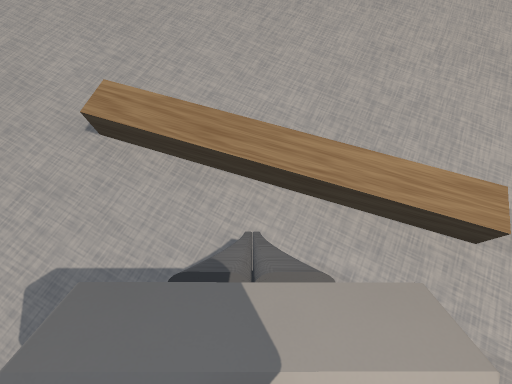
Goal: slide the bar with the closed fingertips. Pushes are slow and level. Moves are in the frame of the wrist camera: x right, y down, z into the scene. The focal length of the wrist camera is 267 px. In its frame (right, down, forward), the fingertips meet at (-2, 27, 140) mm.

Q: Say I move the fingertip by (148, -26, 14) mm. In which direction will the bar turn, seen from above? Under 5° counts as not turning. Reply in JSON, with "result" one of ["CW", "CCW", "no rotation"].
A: {"result": "CCW"}

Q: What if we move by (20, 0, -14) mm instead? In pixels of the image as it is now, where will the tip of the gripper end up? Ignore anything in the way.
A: (293, 248)

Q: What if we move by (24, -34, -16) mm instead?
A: (303, 176)

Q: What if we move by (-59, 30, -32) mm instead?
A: (105, 333)

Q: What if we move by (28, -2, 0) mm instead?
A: (305, 240)
